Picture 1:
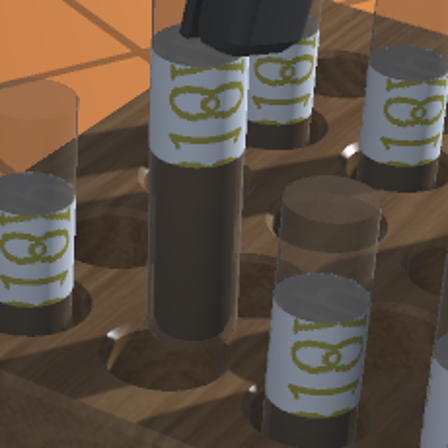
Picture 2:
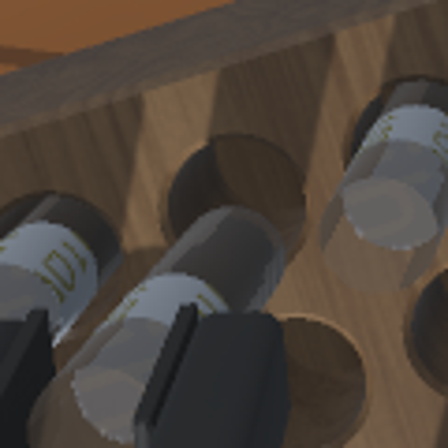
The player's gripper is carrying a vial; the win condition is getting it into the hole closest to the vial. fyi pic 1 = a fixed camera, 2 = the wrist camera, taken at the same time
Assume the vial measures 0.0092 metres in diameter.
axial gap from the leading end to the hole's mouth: 1.6 mm
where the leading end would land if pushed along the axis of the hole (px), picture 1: (190, 341)
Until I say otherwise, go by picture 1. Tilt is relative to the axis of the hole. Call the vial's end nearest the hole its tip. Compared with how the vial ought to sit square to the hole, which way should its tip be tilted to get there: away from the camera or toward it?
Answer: Toward it
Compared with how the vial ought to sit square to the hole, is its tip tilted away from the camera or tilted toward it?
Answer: Away from the camera
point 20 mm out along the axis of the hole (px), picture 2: (180, 286)
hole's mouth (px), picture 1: (164, 354)
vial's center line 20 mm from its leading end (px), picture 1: (196, 156)
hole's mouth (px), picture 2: (235, 208)
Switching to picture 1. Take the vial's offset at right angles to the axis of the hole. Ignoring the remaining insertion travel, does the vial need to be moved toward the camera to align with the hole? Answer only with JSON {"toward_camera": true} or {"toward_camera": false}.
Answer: {"toward_camera": true}
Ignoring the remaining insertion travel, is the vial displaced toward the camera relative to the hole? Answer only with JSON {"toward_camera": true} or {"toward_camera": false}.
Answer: {"toward_camera": false}
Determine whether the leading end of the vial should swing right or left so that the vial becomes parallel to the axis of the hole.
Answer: left
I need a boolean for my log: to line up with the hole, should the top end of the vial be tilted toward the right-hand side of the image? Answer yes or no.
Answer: yes
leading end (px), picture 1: (191, 328)
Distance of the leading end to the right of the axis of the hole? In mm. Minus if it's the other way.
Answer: 2.5
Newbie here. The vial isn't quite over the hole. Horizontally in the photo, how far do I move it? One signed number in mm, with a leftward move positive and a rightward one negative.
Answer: +2.5 mm
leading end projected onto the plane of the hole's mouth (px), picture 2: (239, 250)
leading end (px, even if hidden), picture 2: (235, 255)
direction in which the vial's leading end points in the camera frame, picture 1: [0.01, 0.81, 0.59]
